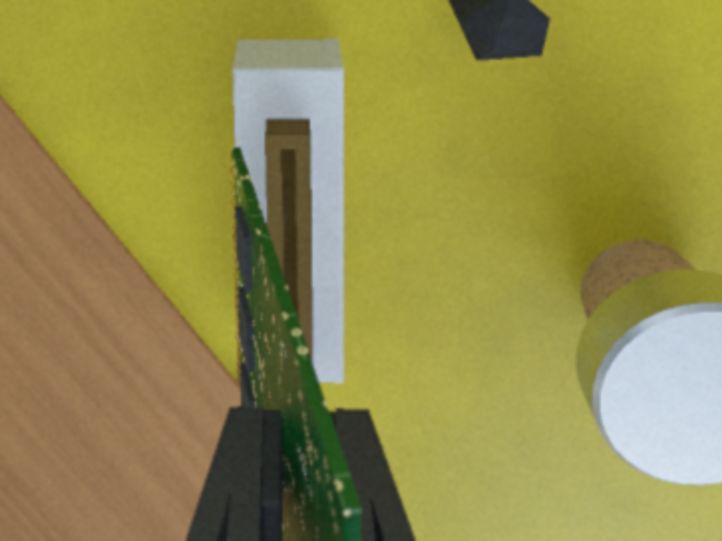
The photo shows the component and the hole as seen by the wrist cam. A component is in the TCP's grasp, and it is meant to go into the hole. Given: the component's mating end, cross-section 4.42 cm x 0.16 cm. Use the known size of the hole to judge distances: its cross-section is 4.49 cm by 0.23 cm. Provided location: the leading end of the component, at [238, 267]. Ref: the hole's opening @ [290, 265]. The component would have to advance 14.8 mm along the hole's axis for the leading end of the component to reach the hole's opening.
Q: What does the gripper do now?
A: Tilt the component's rear end 13° left and 3° to the near side, pivoting on its leading end. Shift the component 9 mm right and 9 mm to the far side. Then push it straight in.

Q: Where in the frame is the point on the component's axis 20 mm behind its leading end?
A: [262, 356]

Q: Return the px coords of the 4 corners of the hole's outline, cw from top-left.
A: [281, 150], [294, 150], [298, 373], [285, 372]

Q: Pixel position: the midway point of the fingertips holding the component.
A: [299, 446]

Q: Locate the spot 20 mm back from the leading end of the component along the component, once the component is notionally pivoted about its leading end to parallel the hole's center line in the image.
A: [231, 350]

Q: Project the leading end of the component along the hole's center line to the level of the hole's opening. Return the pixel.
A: [243, 219]

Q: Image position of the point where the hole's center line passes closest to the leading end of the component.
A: [290, 317]
